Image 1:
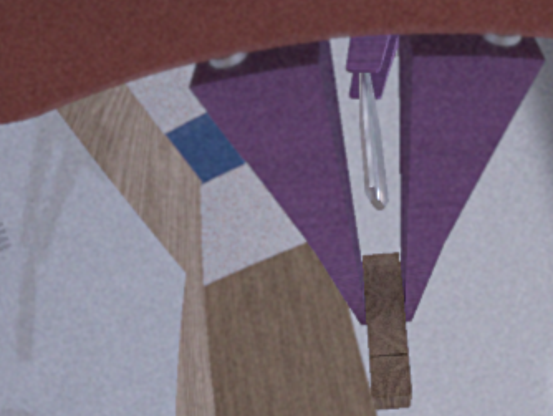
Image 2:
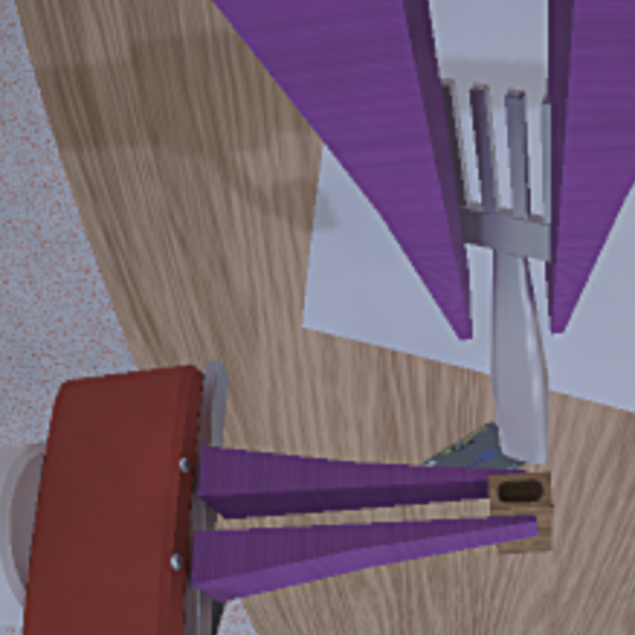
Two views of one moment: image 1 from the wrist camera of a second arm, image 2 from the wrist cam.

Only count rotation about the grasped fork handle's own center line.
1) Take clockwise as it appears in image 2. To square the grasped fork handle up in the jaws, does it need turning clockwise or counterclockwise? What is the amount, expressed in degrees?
Counterclockwise, 21 degrees
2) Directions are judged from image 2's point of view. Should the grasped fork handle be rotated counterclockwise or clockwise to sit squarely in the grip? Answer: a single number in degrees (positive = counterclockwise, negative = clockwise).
21
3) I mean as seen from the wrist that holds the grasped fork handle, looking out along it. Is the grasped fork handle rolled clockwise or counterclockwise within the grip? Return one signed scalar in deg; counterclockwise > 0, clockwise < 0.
-21
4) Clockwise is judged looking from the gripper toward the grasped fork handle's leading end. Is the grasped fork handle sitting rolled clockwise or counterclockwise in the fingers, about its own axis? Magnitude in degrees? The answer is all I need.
Clockwise, 21 degrees
